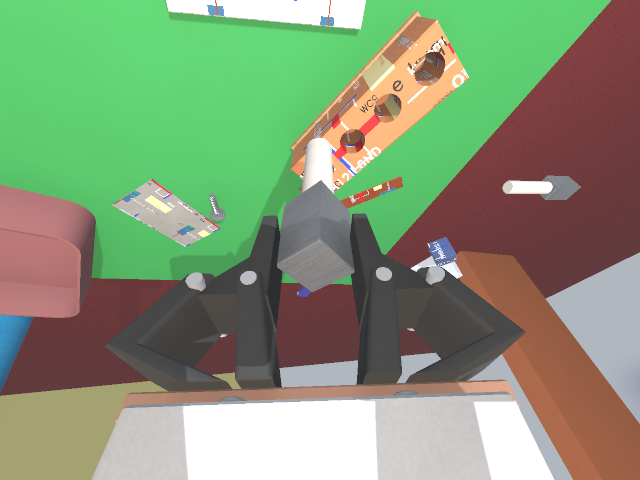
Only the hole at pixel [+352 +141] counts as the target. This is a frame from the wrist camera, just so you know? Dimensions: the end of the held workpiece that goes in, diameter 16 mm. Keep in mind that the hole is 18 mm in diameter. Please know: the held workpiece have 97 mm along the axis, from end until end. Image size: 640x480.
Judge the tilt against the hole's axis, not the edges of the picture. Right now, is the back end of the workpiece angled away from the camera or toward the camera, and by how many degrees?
Away from the camera, 1.7 degrees
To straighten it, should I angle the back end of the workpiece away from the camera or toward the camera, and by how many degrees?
Toward the camera, 1.7 degrees
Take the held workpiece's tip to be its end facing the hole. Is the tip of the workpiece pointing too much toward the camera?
Yes
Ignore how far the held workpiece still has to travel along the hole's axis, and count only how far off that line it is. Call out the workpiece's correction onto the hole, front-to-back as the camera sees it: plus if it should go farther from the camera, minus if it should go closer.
+10.0 mm
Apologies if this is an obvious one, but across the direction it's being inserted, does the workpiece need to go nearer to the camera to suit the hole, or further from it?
further
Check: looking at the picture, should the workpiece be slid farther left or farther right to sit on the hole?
Farther right
